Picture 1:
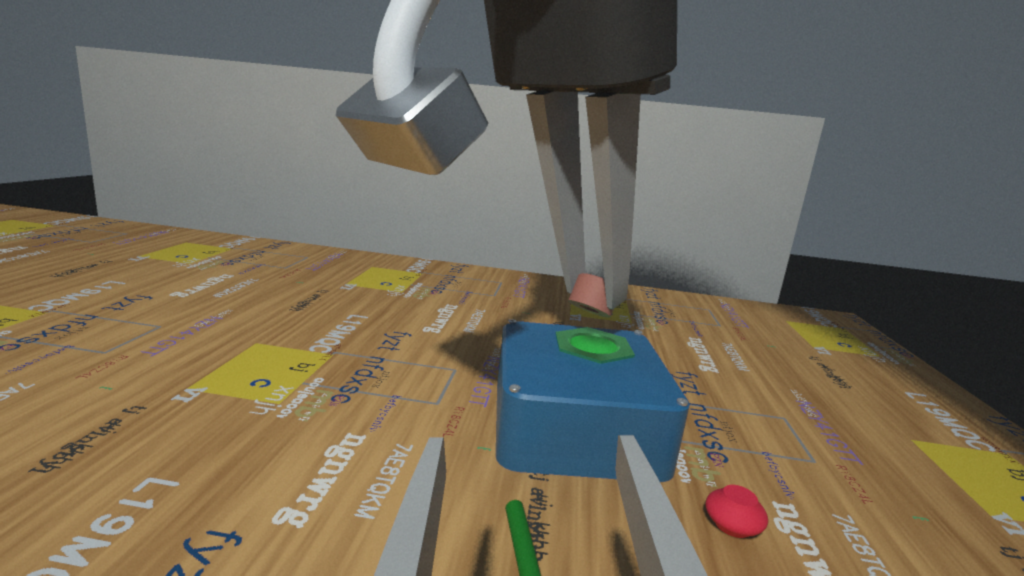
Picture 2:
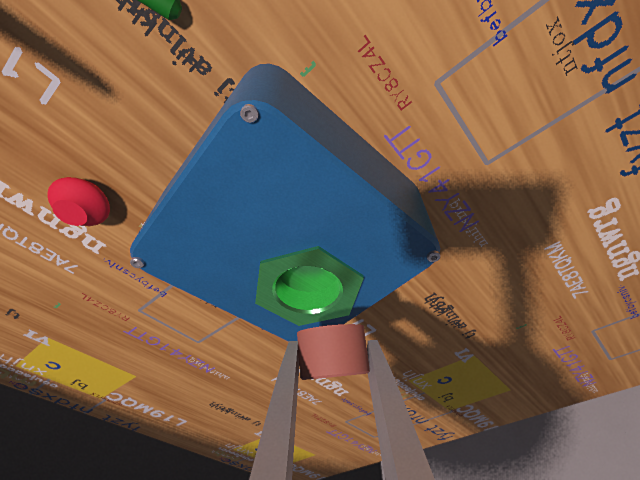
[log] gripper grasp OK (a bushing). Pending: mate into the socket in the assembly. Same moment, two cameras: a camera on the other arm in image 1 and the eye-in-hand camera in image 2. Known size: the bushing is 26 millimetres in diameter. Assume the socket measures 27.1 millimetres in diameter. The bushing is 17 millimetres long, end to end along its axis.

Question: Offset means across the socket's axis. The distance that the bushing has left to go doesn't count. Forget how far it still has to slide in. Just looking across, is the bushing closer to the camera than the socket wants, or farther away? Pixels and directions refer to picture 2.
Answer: farther away
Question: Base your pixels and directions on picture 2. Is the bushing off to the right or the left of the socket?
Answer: It's off to the right.
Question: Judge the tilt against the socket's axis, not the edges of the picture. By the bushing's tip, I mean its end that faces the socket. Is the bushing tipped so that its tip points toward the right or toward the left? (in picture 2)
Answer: Its tip points toward the left.
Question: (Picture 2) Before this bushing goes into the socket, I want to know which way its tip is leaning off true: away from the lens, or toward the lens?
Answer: Toward the lens
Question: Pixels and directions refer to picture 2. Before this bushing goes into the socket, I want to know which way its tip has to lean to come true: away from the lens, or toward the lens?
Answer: Away from the lens
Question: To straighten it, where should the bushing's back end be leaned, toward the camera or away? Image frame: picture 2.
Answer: It should be leaned toward the camera.
